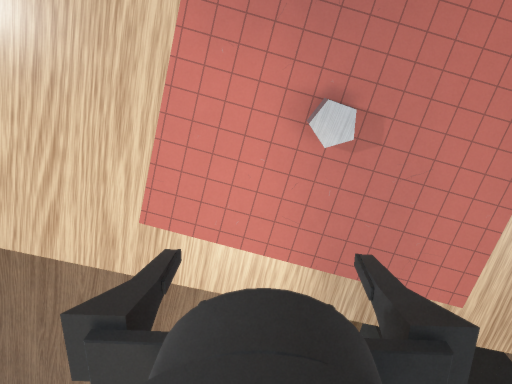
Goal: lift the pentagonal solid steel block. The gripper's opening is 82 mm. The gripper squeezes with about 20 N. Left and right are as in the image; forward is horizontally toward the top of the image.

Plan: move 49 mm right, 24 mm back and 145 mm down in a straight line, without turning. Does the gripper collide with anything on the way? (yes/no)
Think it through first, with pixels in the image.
Path of the gripper's tip: (267, 256) to (325, 203)
Height above the table: 203 mm to 58 mm
Nothing is in the way.
Answer: no
